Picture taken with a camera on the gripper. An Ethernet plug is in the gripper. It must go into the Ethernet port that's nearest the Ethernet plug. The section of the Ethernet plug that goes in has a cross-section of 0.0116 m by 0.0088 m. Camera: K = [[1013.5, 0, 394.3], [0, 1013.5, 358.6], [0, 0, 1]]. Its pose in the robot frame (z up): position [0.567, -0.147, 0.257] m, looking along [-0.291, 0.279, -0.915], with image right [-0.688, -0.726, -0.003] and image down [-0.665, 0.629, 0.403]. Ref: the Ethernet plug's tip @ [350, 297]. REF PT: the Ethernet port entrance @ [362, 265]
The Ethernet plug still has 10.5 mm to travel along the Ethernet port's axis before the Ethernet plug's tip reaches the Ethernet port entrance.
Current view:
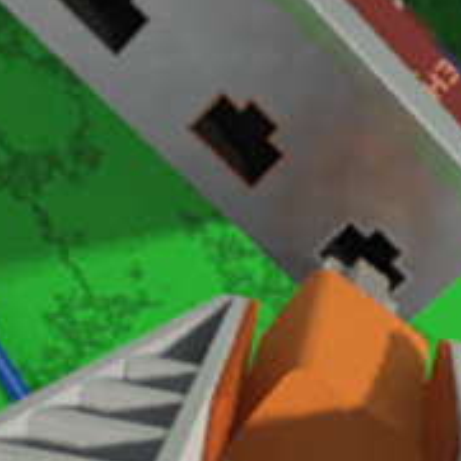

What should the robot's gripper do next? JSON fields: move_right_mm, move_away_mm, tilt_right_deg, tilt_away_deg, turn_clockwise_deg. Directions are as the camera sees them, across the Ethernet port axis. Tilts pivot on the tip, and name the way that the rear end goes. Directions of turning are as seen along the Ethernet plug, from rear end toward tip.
{"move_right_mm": 1.2, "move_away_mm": -1.3, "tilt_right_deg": 1, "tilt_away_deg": -3, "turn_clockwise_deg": 8}
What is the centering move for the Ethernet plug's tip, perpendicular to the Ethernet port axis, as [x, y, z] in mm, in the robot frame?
[-0.1, -1.8, 0.0]
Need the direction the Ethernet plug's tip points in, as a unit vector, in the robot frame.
[0.02, -0.05, -1.00]
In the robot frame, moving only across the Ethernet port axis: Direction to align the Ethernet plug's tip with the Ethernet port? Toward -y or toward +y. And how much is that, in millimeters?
1.8 mm -y
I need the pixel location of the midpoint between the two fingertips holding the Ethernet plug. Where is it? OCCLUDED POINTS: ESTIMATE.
[336, 380]
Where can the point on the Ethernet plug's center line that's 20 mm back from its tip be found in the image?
[340, 361]
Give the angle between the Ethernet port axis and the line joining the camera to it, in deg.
19
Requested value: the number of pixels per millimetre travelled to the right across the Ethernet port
6.7
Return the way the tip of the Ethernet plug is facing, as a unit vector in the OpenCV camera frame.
[0.03, -0.44, 0.90]
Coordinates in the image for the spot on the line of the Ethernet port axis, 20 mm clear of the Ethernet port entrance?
[357, 314]
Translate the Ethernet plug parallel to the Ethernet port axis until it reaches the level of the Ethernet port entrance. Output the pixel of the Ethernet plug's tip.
[353, 272]
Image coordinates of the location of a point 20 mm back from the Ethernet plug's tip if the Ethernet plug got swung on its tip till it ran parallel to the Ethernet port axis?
[343, 354]
